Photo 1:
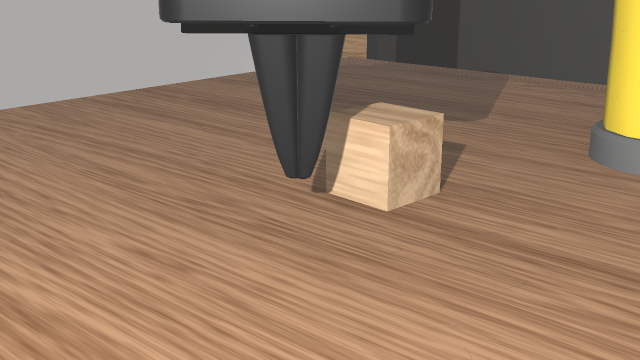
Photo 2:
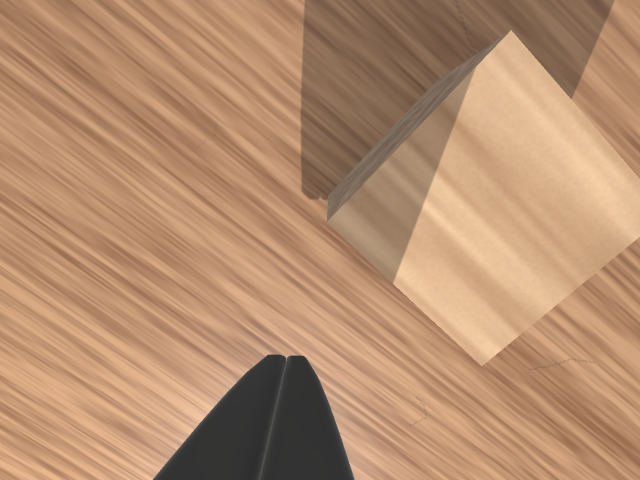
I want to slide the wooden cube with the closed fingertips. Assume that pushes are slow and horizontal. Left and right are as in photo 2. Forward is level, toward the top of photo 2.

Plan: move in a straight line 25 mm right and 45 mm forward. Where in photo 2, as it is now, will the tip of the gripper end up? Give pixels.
(383, 205)

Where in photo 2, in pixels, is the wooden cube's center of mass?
(453, 201)

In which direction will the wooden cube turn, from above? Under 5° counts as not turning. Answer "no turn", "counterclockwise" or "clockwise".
clockwise

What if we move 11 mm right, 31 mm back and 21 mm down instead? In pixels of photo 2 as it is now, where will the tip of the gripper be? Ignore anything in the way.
(325, 405)

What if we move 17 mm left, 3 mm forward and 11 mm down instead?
(234, 335)
